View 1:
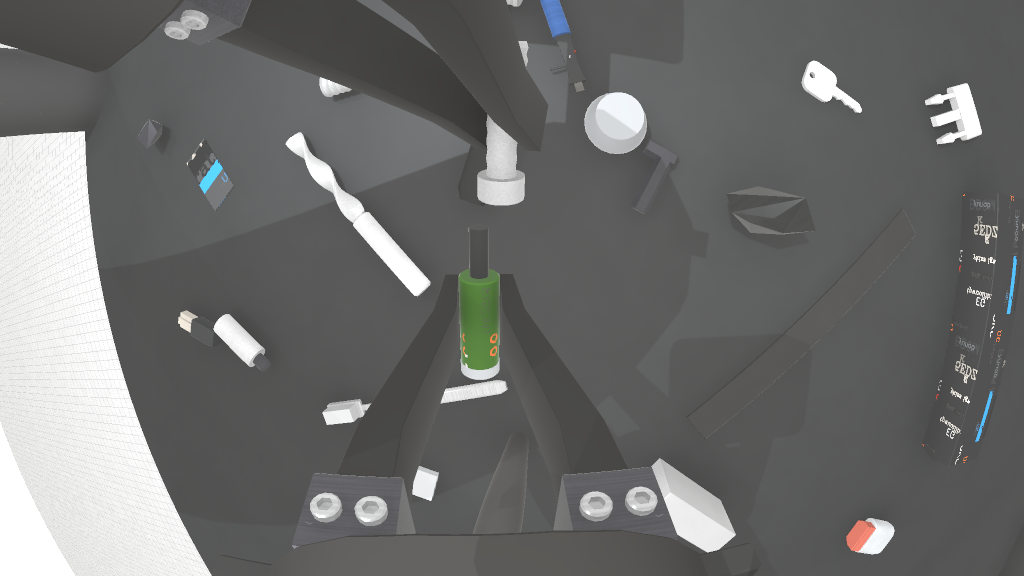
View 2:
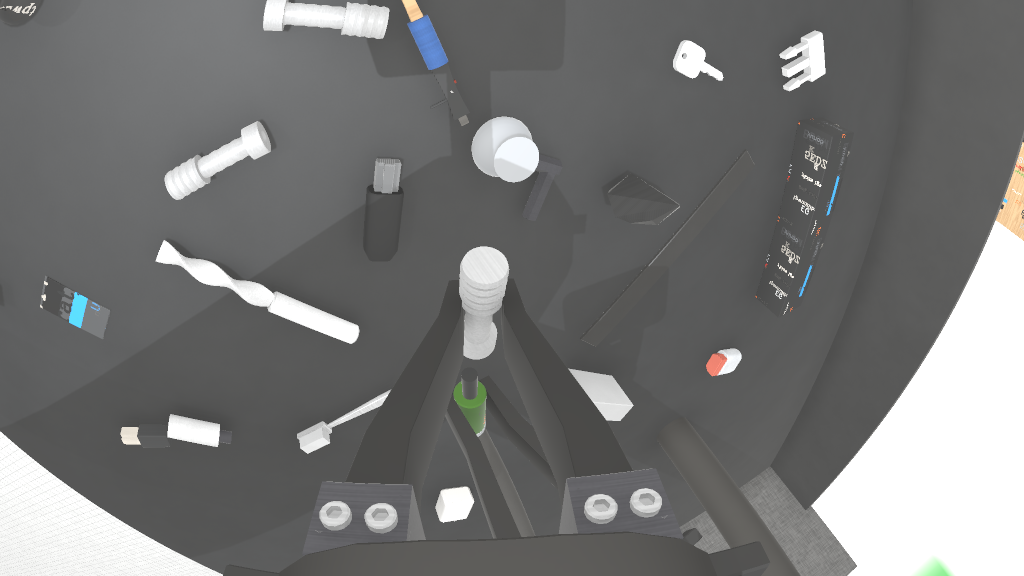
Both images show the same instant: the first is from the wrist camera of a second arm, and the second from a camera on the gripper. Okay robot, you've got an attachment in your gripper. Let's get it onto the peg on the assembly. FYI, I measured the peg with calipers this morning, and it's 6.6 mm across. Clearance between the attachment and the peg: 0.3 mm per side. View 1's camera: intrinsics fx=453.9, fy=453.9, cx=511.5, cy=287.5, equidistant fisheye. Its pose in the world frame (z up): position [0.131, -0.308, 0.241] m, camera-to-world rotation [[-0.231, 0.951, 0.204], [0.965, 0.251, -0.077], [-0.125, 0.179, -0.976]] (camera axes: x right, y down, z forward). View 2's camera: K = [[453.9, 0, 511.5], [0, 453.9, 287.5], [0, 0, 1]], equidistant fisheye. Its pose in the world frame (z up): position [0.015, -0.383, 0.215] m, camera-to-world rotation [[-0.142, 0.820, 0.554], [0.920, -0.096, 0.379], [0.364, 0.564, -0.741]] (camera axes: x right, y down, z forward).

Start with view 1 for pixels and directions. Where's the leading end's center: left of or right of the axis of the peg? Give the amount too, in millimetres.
Right, 7.2 mm
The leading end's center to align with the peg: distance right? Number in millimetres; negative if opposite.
-7.2
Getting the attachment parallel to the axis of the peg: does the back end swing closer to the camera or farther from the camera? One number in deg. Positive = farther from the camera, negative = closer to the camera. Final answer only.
6
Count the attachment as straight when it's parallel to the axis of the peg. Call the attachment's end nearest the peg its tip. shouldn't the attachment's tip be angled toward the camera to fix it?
yes
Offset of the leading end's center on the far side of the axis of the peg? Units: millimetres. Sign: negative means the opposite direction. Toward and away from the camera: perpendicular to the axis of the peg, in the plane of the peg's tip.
8.0
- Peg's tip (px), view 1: [478, 227]
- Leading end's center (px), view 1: [500, 197]
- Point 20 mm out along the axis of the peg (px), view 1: [478, 166]
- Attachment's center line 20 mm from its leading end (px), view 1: [501, 139]
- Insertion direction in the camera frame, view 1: [-0.02, 0.90, 0.43]
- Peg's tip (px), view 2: [469, 374]
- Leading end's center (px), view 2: [475, 341]
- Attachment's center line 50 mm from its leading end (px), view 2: [484, 268]
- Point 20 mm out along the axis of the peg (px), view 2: [468, 348]
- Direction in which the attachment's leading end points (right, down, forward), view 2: [-0.12, 0.54, 0.83]
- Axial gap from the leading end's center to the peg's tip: 7.9 mm
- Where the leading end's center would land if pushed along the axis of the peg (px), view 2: [475, 352]
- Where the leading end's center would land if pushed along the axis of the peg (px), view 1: [500, 220]
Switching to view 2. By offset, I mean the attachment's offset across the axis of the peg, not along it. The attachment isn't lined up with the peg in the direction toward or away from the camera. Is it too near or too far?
Too far
